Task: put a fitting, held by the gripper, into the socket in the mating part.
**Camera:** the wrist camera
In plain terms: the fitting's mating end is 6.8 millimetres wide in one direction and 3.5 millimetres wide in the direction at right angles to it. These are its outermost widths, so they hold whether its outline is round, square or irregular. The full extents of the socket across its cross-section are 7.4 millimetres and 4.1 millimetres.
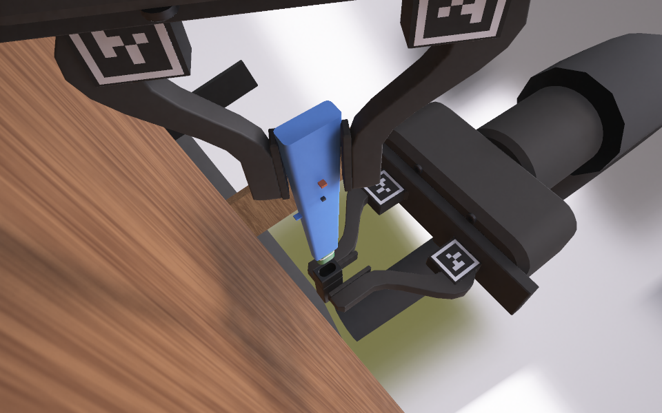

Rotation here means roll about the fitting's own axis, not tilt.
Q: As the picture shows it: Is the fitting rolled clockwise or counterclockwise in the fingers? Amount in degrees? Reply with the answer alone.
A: 28° counterclockwise
